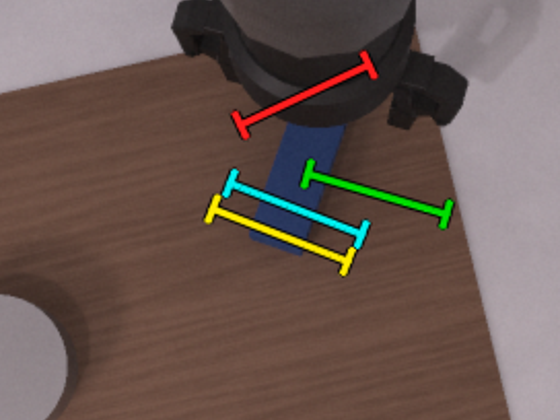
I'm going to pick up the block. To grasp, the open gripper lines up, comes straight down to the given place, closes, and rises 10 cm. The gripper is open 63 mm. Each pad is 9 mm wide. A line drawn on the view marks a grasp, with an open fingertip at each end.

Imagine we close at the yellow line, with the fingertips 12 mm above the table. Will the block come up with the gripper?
Yes.
